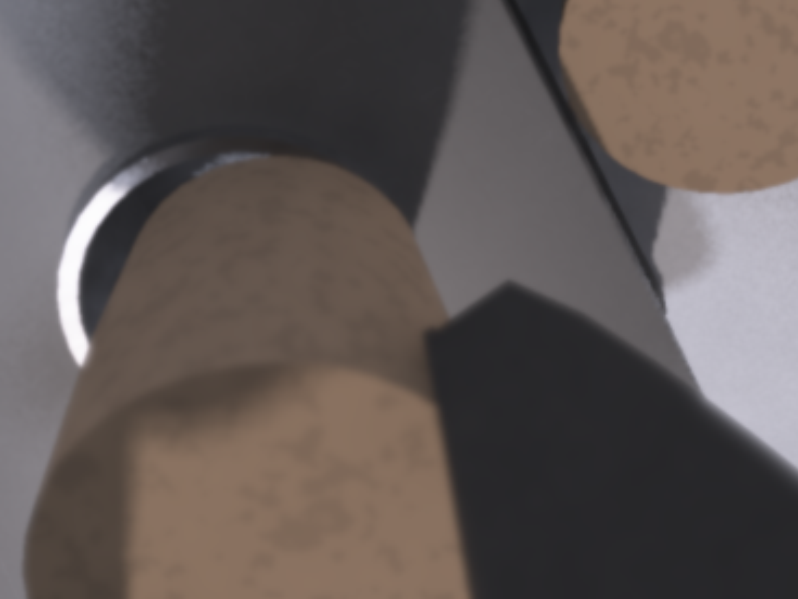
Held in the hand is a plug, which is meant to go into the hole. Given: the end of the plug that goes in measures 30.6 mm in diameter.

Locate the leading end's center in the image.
(277, 290)
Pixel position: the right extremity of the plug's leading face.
(424, 296)
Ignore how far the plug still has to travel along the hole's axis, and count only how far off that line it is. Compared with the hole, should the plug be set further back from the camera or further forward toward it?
Further back
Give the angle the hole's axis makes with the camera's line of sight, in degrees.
31.1°
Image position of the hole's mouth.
(240, 300)
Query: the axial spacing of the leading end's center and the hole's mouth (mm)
5.9 mm
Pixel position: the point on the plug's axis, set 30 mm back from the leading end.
(275, 519)
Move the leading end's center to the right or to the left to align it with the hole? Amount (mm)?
Left, 3.3 mm
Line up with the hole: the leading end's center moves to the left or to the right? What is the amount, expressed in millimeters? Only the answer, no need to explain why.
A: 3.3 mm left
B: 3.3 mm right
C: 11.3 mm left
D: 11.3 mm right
A
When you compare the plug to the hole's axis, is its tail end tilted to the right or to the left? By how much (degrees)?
Right, 0.8°
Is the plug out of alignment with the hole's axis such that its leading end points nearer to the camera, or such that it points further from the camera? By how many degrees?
Nearer, 0.5°
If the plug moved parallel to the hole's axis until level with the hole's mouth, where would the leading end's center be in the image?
(278, 258)
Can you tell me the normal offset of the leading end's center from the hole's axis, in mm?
5.8 mm
